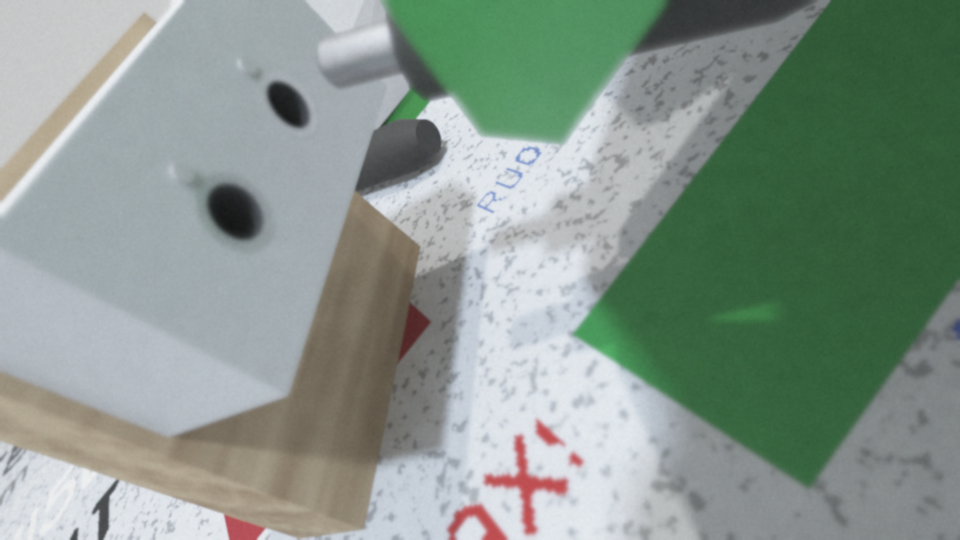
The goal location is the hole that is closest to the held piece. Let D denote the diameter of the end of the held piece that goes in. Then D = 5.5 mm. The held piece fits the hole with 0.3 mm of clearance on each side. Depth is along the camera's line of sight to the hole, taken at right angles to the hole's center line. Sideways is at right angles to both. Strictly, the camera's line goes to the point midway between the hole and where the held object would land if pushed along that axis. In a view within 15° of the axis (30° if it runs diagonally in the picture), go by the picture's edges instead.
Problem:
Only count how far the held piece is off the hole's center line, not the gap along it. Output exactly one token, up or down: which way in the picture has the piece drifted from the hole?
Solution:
up
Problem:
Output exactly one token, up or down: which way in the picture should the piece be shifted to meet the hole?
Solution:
down
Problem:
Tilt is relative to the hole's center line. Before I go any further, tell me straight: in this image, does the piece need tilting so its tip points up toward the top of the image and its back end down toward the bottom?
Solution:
No
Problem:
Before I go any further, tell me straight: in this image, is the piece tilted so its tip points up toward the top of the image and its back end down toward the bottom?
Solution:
Yes
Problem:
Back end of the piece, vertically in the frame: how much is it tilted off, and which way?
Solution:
17°, down
